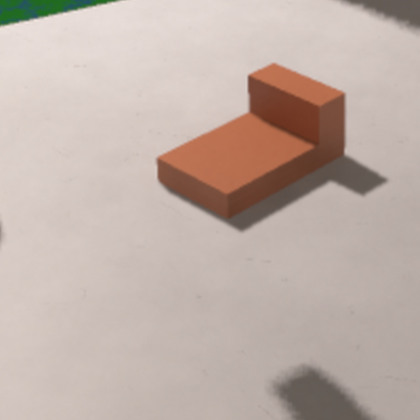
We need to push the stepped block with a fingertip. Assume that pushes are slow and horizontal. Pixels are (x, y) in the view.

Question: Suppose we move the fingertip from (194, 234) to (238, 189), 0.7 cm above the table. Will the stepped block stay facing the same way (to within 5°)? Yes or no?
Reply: Yes
